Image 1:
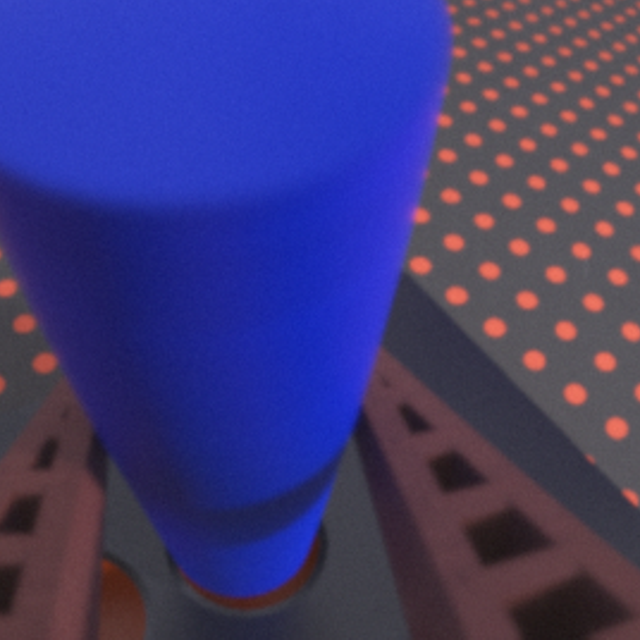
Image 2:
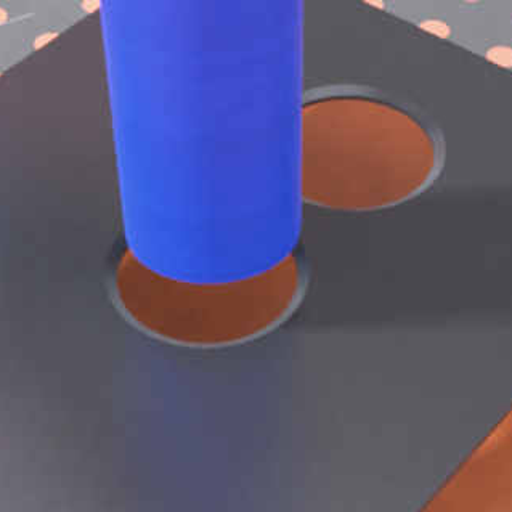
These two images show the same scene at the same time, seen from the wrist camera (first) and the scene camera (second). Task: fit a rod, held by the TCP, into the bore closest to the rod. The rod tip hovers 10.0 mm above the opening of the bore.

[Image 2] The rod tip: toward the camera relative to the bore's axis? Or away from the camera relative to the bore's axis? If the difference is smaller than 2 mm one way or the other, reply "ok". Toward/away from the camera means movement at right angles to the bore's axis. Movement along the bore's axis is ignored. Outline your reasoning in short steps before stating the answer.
Image 2: tip at (213, 225), bore at (207, 269)
Image 1: tip at (239, 531), bore at (246, 543)
Let g be the gap along the axis, d the offset away from image 2's camera, and s the offset to the right in image 2
s ≈ 1.3 mm
In image 2 it looks 7.5 mm out along the axis: 0.69 g + 0.73 d = 7.5
In image 1 it looks 2.7 mm out along the axis: 0.3 g - 0.9 d + 0.31 s = 2.7
Solving: g = 10.0 mm, d = 0.8 mm
Answer: ok

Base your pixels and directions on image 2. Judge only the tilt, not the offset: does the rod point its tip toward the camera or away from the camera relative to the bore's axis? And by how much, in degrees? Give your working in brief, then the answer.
If it were straight, the rod would be seen about 45° from end-on
It's seen about 51° from end-on
Its rear end leans 51 - 45 = 6° away from the camera, so its tip points toward the camera
Answer: Toward, 6 degrees
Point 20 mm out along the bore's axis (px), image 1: (247, 515)
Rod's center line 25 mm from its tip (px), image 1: (236, 504)
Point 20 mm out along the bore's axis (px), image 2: (204, 186)
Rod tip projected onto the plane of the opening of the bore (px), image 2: (214, 265)
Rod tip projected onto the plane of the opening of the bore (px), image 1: (240, 544)

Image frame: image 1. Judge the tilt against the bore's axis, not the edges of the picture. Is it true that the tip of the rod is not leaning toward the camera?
Yes

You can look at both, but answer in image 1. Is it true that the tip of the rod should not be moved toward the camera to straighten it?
No
